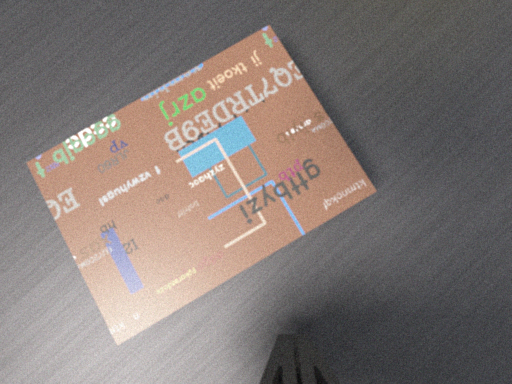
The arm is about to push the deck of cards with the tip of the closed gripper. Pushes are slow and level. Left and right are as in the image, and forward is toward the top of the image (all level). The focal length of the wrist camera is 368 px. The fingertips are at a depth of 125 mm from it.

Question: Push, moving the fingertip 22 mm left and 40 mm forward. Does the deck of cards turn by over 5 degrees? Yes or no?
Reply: No

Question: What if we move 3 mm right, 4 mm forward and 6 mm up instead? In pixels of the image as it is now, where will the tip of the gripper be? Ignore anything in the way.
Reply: (303, 338)
